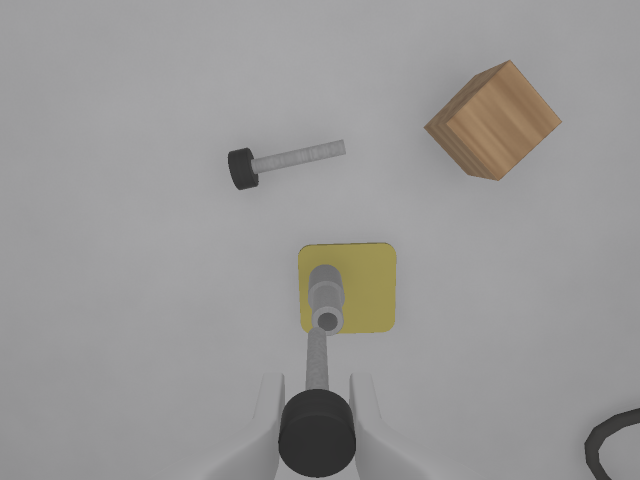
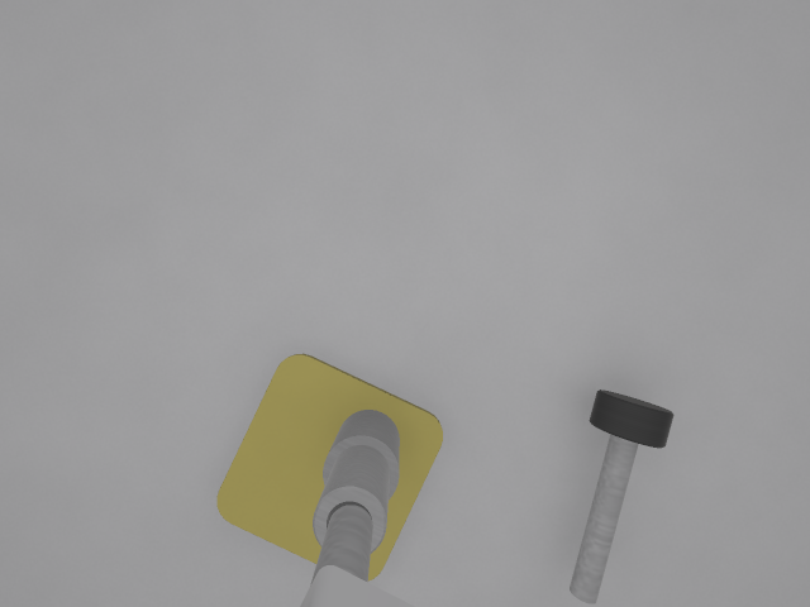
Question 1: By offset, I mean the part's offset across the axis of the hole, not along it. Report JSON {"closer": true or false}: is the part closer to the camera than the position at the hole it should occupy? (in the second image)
{"closer": true}
